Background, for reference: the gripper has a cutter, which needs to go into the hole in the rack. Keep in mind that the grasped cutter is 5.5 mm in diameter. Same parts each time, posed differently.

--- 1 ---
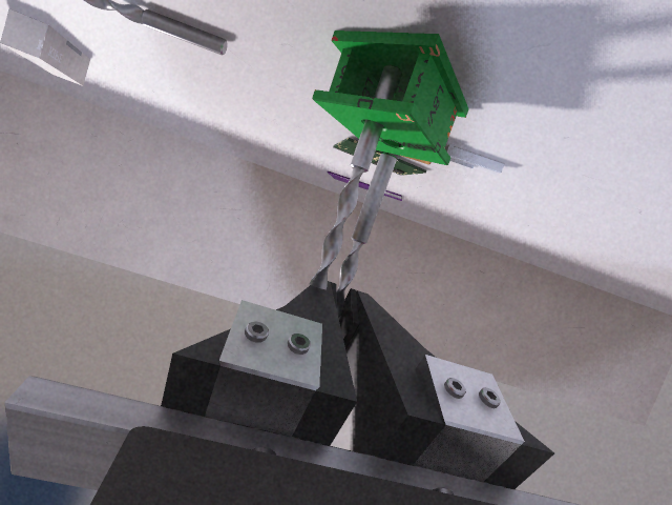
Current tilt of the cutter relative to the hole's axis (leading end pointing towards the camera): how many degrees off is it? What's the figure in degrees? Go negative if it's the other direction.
0
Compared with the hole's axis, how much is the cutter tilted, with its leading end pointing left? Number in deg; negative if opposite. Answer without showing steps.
0
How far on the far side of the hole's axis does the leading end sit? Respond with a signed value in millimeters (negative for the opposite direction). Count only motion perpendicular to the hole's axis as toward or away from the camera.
0
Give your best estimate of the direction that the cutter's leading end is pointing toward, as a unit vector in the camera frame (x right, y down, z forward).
[0.33, -0.94, -0.08]
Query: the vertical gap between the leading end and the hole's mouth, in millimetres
4

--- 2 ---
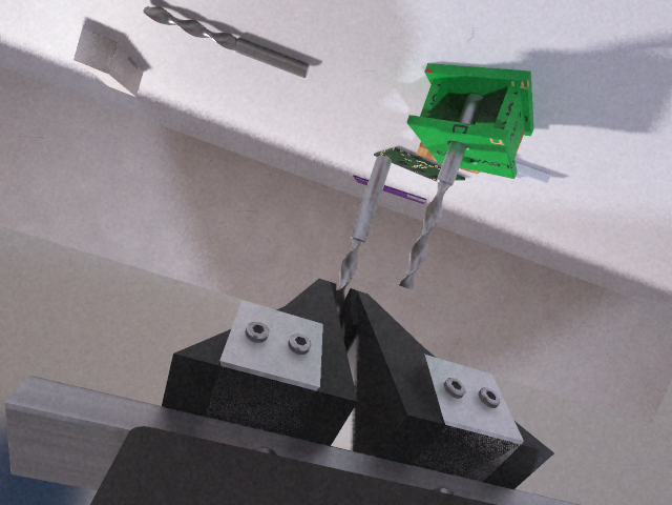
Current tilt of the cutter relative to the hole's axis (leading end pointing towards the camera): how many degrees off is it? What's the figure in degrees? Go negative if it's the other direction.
-7
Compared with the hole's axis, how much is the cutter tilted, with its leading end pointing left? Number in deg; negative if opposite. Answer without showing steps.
2
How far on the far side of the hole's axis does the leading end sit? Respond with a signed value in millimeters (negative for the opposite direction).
-13
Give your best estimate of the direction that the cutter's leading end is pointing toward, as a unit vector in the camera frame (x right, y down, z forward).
[0.31, -0.95, 0.04]
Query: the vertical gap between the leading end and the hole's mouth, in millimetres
11

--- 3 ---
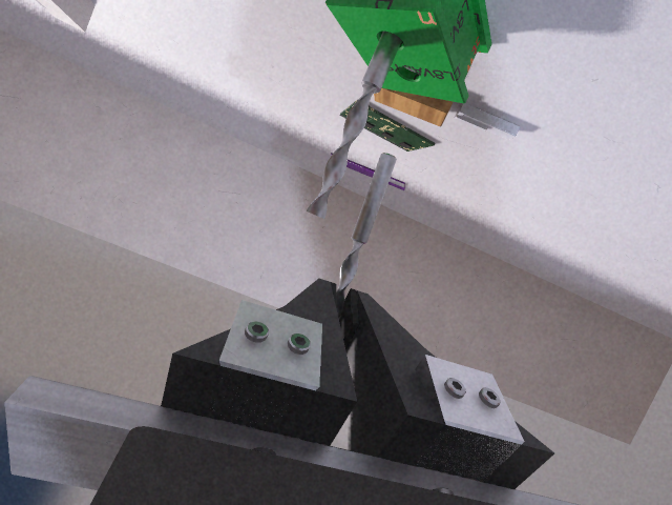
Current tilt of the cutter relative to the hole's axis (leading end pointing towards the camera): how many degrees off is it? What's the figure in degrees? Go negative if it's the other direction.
1
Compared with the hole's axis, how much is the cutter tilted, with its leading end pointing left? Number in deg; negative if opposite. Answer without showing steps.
4
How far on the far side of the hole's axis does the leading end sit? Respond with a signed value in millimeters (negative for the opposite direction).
8
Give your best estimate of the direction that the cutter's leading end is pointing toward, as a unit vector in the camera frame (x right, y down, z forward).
[0.33, -0.94, -0.08]
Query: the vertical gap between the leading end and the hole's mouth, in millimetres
22

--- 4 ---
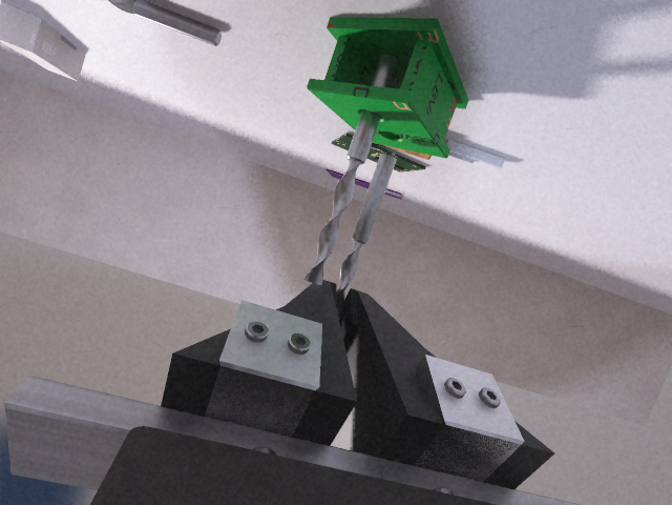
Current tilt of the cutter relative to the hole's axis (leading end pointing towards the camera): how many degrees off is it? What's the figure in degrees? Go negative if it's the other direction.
0
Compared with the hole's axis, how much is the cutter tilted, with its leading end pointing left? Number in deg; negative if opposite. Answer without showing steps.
0
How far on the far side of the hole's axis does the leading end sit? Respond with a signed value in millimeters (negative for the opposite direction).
3
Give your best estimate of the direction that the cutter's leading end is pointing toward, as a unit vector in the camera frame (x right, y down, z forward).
[0.33, -0.94, -0.08]
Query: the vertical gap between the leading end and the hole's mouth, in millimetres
5

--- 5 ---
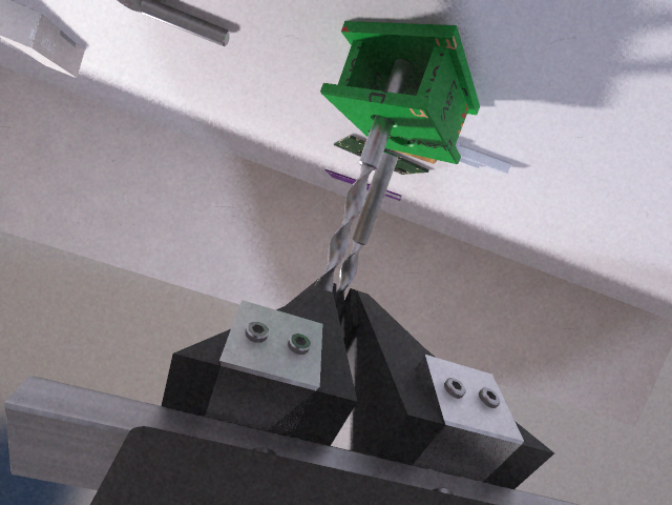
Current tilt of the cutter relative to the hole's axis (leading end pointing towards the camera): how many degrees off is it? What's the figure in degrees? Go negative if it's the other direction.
5
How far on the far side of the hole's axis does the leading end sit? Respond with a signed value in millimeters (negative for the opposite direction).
0
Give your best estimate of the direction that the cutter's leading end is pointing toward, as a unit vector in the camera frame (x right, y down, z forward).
[0.33, -0.93, -0.16]
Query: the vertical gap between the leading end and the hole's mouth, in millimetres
5

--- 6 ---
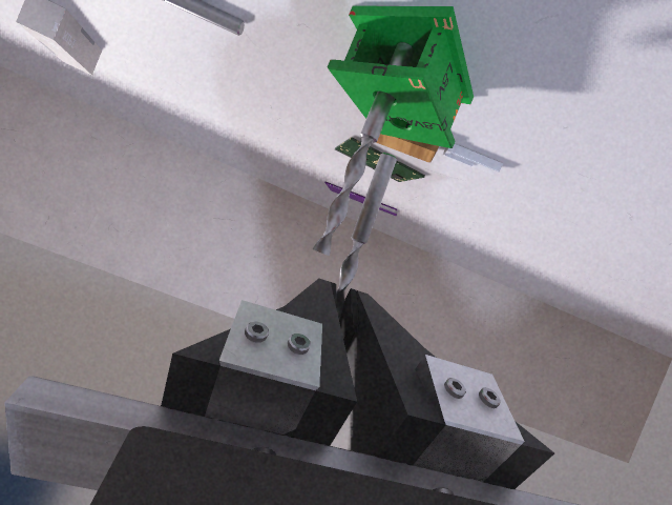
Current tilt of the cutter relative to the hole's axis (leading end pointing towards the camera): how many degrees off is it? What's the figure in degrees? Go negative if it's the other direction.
4
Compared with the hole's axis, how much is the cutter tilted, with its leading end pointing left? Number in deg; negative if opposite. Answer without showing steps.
3
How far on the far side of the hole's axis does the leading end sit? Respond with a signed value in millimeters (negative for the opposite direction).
-4
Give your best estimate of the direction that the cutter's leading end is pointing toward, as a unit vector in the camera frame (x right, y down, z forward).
[0.33, -0.94, -0.08]
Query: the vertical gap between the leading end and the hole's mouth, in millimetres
12

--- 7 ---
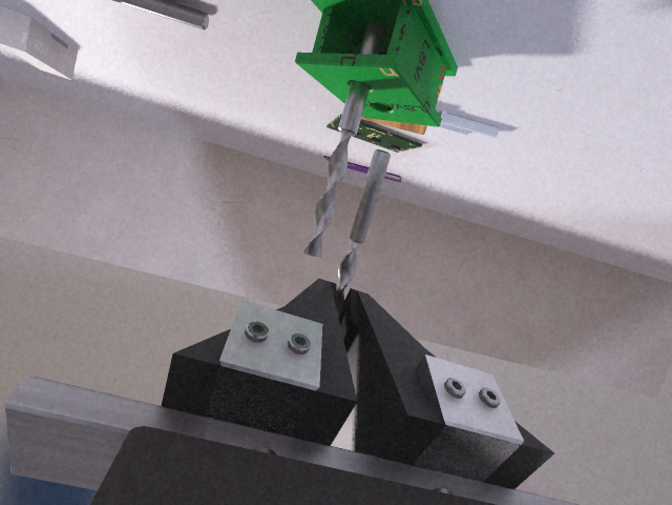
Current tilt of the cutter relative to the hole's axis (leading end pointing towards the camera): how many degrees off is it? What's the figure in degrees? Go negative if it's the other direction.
2
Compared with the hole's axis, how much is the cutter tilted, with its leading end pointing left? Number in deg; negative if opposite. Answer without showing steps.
-1
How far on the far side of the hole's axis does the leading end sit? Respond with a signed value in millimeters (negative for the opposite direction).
-2
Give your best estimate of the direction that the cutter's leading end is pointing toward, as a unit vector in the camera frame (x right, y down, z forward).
[0.28, -0.95, -0.15]
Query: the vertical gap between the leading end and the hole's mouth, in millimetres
13
